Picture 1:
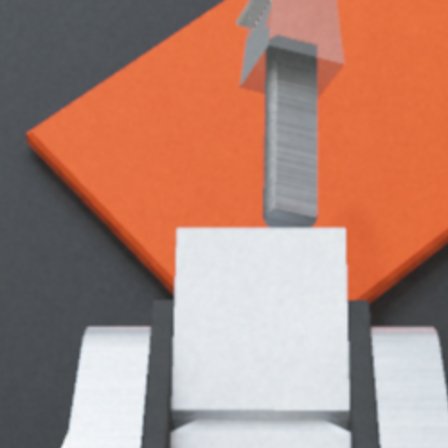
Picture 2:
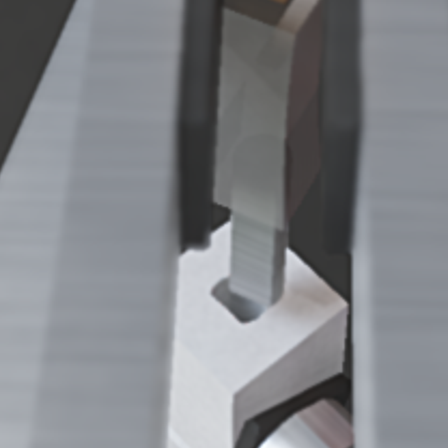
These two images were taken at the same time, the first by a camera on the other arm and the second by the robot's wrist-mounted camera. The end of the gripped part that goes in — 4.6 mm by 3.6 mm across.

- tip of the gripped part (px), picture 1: (290, 219)
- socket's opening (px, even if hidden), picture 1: (261, 268)
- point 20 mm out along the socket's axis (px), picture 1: (261, 68)
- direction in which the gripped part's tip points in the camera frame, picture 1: [-0.02, 0.90, -0.43]
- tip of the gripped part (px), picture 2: (256, 287)
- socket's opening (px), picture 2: (239, 298)
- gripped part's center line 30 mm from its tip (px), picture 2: (267, 49)
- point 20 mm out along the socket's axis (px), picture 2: (242, 150)
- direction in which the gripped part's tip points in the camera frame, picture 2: [-0.04, 0.73, 0.68]
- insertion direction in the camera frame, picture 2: [-0.03, 0.74, 0.68]
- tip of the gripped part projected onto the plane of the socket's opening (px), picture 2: (255, 318)
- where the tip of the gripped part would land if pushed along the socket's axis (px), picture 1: (290, 266)
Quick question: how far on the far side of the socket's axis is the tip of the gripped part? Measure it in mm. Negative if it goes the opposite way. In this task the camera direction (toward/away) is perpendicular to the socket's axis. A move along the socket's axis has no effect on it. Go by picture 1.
0
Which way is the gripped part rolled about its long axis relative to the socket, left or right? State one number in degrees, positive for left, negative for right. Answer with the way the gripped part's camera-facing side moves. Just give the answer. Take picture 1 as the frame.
-22
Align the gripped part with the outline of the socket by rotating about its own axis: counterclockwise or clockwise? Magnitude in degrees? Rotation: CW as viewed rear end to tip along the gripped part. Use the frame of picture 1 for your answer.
clockwise, 22 degrees
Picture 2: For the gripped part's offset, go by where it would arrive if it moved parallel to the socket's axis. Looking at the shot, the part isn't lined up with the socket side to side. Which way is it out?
Right
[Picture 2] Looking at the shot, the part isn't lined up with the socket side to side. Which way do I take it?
Left
